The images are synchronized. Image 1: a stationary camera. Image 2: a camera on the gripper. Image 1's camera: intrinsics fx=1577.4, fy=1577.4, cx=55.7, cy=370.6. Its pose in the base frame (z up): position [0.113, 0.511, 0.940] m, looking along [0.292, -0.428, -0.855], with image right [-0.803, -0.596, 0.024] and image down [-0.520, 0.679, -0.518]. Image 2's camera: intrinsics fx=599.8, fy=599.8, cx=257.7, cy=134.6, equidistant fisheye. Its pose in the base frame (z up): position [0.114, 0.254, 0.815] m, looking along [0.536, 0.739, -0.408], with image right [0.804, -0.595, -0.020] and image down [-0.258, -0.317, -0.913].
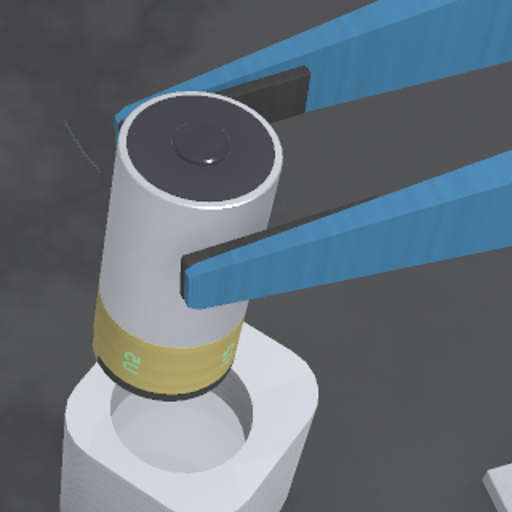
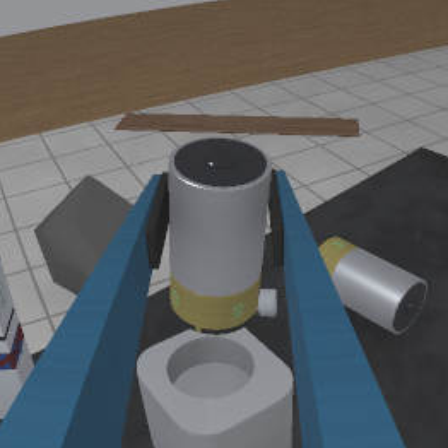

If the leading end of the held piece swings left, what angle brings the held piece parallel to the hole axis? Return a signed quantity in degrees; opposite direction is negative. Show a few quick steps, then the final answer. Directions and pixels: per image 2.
Leading end at (214, 304)
50 mm back along its center line: (220, 160)
If it were straight, that would be at (203, 153)
The difference has a component of 16.6 px right
At about 3.94 px/mm, that's 16.6 / 3.94 = 4.2 mm
Its rear end leans asin(4.2 / 50) = 5° that way, so its leading end points left
Answer: -5
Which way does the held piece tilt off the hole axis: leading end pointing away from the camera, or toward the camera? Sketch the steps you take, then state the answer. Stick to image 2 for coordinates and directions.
If it were straight, the held piece would be seen about 50° from end-on
It's seen about 46° from end-on
Its rear end leans 50 - 46 = 4° toward the camera, so its leading end points away from the camera
Answer: away
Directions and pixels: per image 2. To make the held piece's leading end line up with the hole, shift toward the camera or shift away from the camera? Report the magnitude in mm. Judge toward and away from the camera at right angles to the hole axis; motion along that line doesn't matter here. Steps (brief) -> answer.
Image 2: leading end at (214, 304), hole at (210, 366)
Image 1: leading end at (163, 345), hole at (181, 409)
Let g be the gap along the axis, d the offset away from image 2's camera, and s the offset to the right in image 2
s ≈ 2.9 mm
In image 2 it looks 18.6 mm out along the axis: 0.7 g + 0.72 d - 0.01 s = 18.6
In image 1 it looks 10.9 mm out along the axis: 0.51 g - 0.5 d + 0.7 s = 10.9
Solving: g = 21.9 mm, d = 4.6 mm
Answer: toward, 4.6 mm
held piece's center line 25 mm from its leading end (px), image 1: (180, 253)
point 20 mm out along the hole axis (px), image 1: (191, 355)
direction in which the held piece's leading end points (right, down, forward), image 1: [-0.06, 0.61, 0.79]
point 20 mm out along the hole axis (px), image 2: (205, 319)
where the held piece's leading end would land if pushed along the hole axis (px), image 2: (218, 355)
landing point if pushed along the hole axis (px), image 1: (153, 405)
